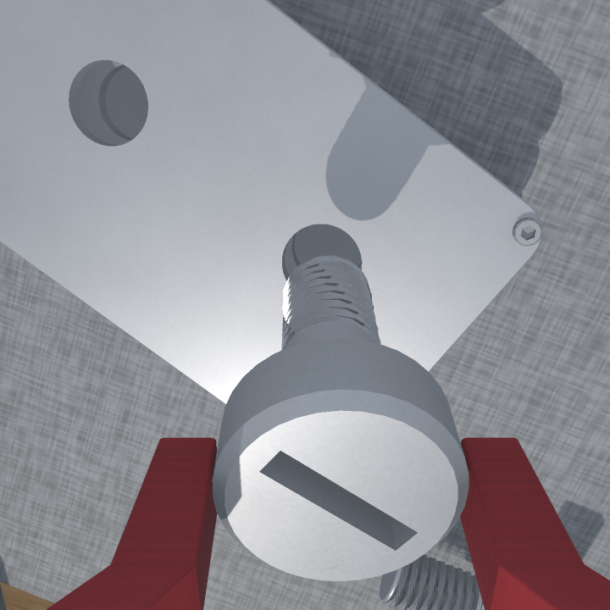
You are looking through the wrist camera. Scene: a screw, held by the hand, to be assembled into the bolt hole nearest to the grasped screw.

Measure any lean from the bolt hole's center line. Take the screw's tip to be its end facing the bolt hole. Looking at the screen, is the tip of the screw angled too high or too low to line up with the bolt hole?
Too high

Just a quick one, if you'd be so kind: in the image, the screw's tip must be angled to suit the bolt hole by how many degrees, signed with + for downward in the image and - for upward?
+13°

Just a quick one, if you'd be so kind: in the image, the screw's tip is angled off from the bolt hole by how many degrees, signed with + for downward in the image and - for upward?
-13°

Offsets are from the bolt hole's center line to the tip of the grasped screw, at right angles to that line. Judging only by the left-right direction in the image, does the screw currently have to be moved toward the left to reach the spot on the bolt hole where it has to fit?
Yes

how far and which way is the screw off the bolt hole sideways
4 mm right

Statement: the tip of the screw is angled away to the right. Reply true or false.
false

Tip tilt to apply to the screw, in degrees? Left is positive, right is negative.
-7°

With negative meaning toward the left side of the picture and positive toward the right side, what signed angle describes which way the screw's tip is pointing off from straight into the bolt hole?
-7°
